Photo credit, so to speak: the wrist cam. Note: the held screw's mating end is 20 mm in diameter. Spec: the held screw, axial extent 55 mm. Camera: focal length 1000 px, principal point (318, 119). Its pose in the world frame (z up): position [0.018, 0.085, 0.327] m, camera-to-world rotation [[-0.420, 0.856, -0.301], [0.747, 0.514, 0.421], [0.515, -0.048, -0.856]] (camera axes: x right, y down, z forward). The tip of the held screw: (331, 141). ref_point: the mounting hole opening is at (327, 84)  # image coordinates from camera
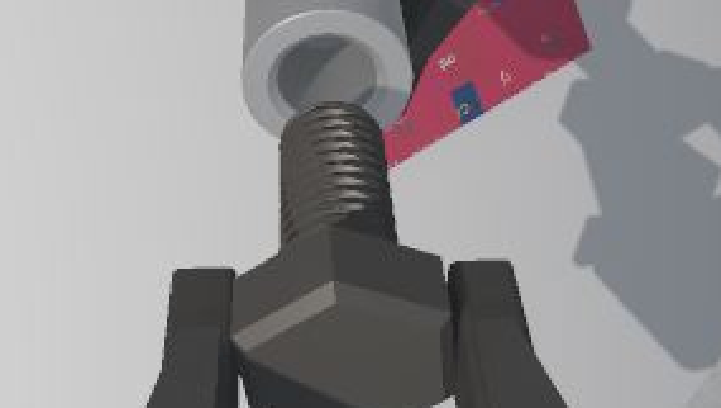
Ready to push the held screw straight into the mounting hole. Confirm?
Yes. It's lined up and straight, so slide it straight in.

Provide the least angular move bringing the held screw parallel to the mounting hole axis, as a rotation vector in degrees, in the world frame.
[0, 0, 0]

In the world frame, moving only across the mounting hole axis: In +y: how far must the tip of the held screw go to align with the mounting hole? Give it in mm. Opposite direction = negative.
0.0

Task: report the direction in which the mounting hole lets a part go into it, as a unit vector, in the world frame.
[-0.74, 0.00, -0.67]

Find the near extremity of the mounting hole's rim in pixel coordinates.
(324, 42)

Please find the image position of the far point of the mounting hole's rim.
(330, 124)

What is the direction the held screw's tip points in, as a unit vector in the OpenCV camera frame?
[-0.03, -0.60, 0.80]

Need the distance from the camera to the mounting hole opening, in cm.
20.2 cm

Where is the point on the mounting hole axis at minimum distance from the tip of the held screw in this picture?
(331, 141)

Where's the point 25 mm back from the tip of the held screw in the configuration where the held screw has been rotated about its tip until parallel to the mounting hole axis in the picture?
(337, 234)
